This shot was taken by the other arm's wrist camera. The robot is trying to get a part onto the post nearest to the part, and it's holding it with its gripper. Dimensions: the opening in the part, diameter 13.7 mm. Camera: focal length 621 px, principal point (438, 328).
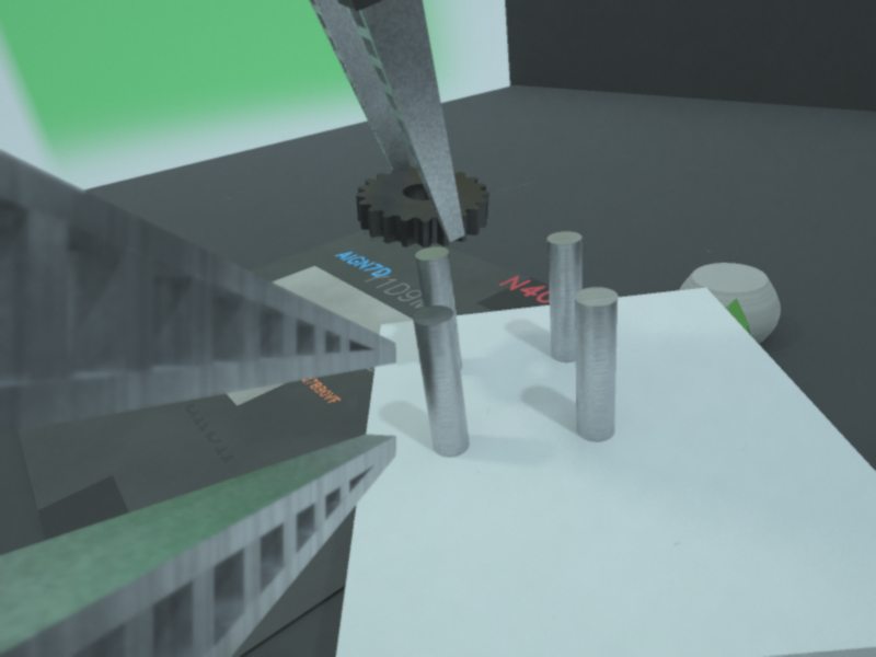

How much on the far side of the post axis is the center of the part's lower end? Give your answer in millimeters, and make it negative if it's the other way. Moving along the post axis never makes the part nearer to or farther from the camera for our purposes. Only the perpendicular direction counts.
-1
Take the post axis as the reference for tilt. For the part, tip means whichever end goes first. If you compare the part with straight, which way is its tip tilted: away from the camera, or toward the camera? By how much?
Away from the camera, 7 degrees
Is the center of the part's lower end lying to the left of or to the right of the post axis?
Left
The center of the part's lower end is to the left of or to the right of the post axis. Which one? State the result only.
Left
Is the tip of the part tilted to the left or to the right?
The tip is tilted to the left.
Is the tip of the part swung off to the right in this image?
No.
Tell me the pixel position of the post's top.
(432, 253)
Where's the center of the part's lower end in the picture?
(422, 216)
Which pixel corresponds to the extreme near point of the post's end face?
(432, 259)
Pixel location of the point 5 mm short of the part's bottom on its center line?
(422, 203)
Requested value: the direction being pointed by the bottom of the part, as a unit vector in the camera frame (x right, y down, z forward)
[-0.01, 0.81, 0.59]
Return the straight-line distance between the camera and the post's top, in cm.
22.5 cm
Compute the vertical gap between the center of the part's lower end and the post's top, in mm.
14 mm
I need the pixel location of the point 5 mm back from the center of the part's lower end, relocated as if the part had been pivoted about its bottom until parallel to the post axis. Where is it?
(421, 203)
